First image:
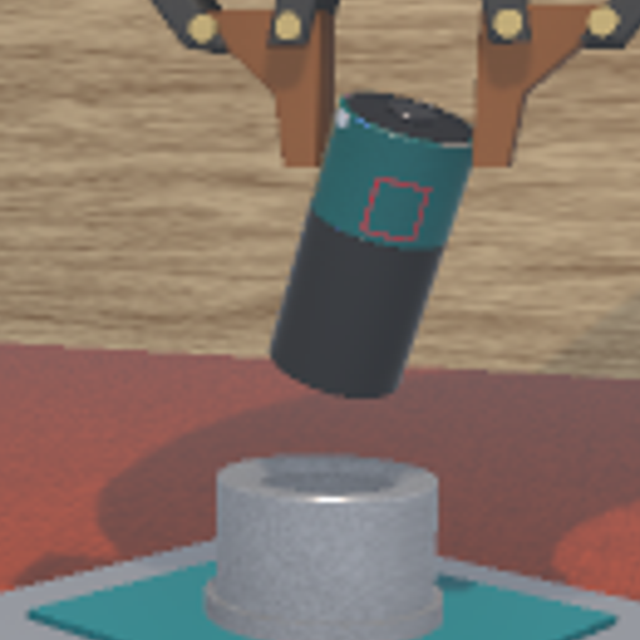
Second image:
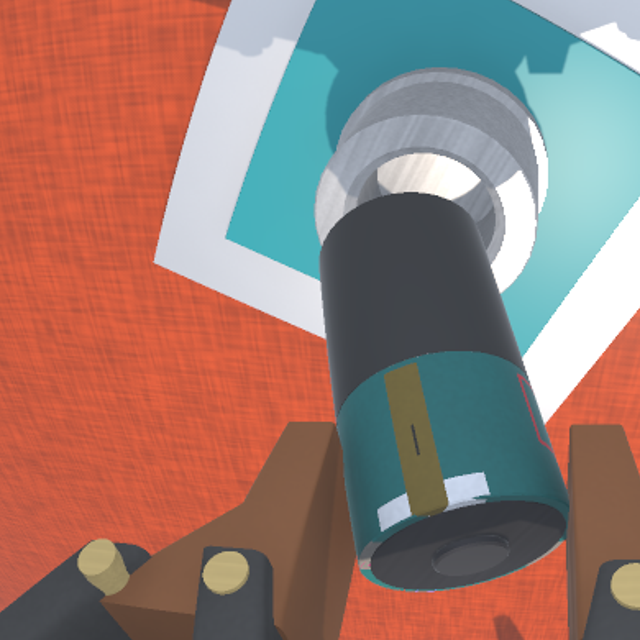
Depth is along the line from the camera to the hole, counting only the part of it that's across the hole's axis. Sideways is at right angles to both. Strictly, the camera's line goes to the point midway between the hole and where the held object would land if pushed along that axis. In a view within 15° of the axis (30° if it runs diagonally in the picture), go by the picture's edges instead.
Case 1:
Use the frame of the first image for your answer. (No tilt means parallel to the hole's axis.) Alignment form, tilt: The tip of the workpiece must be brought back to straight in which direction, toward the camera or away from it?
The tip must be brought back 17° toward the camera.
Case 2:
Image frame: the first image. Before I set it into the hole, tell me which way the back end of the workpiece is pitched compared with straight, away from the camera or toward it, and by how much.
Toward the camera by 17°
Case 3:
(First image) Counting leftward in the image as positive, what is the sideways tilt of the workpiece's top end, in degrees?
-14°
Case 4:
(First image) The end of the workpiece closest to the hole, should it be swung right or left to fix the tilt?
It should be swung right.
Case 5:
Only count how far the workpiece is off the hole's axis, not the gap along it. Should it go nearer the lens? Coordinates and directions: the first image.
Yes
